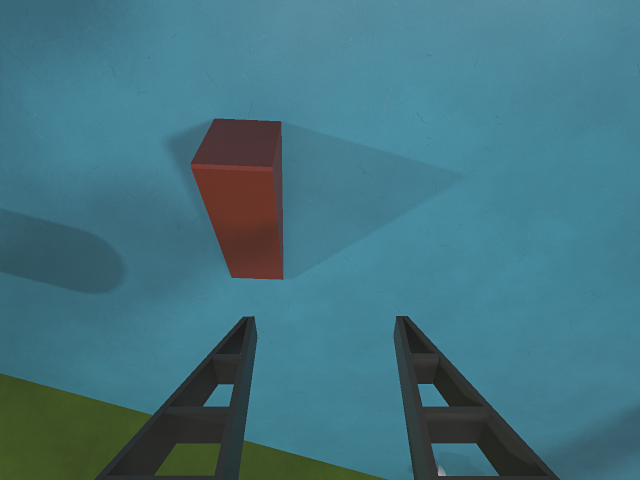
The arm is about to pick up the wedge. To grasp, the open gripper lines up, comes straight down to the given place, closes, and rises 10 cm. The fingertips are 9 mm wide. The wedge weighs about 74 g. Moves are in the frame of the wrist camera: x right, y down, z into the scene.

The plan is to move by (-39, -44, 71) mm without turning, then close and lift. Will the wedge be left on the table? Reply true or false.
false

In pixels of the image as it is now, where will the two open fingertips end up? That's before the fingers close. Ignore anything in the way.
(196, 202) and (284, 201)
